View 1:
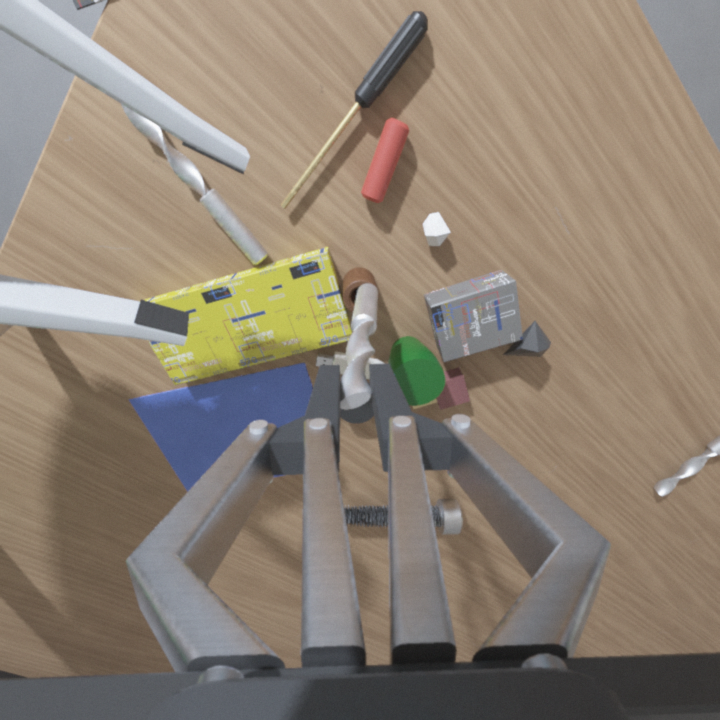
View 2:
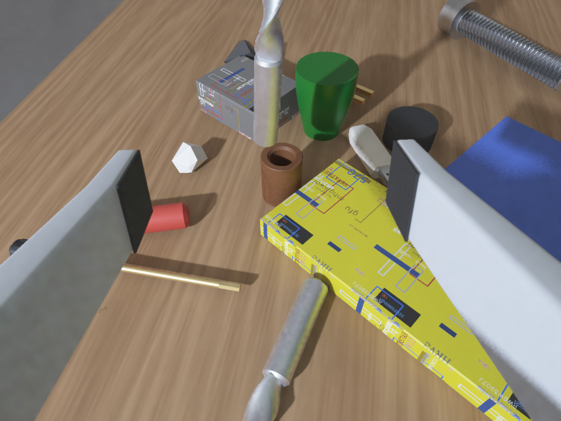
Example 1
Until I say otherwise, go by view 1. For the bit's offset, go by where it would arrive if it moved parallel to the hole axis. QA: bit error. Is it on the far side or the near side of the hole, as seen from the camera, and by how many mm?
Near side, 6.8 mm
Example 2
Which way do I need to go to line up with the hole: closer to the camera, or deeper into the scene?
Deeper into the scene.
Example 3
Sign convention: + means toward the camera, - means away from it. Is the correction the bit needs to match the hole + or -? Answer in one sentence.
The correction is -.
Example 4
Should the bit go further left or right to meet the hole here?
left
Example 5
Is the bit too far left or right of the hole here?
right
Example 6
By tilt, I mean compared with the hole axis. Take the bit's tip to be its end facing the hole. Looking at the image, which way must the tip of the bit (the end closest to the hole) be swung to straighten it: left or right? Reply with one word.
left
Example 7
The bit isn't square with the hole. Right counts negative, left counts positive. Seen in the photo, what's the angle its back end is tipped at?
6°
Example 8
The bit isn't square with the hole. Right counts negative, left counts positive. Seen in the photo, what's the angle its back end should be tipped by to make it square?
-6°
